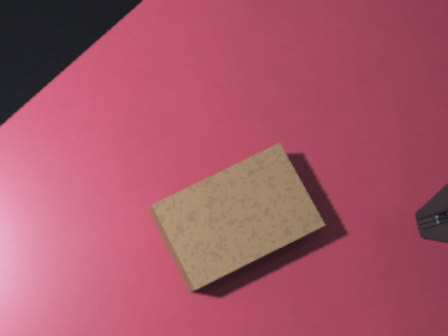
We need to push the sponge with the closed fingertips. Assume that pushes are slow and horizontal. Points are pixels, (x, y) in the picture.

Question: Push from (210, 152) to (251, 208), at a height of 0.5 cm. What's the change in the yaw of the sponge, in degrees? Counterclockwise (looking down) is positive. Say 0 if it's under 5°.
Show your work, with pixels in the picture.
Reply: In the picture, it goes mostly down.
The center of mass is at (234, 218).
The push's line passes right of the center of mass.
Pushing down, right of the center of mass, turns it clockwise.
Answer: -29
